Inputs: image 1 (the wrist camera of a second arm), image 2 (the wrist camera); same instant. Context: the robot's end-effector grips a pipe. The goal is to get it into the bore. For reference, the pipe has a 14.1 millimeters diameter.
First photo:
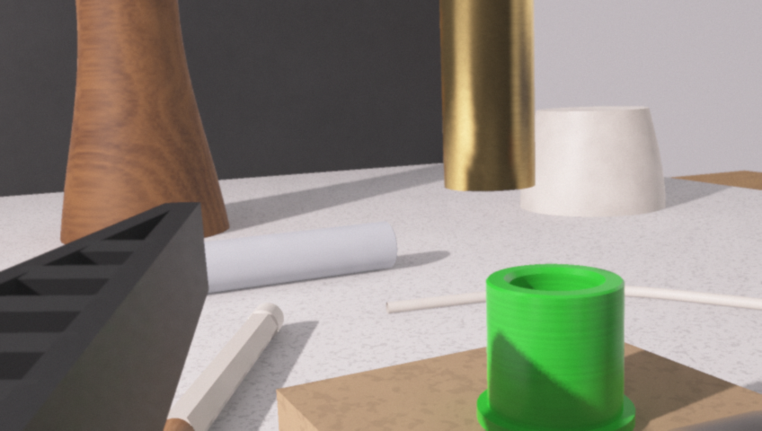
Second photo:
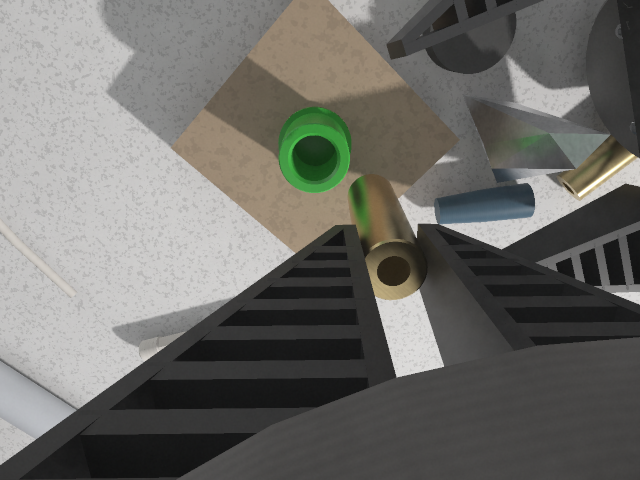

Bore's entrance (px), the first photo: (554, 278)
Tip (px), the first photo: (489, 185)
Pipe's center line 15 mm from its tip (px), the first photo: (487, 87)
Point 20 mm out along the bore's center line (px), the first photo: (553, 164)
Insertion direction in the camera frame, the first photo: [0.04, 0.99, 0.16]
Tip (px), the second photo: (370, 196)
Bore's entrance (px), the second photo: (314, 159)
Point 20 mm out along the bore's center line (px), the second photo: (313, 174)
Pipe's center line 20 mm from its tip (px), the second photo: (377, 220)
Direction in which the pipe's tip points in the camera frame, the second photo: [0.00, -0.38, 0.93]
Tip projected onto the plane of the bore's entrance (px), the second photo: (365, 180)
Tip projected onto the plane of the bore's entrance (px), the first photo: (491, 301)

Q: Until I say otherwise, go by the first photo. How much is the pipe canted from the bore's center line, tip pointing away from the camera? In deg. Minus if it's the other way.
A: -0.3

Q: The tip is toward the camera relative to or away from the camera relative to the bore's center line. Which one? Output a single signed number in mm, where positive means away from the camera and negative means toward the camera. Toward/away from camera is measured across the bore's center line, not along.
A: -15.6

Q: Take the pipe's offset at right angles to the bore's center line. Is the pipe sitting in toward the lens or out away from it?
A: in
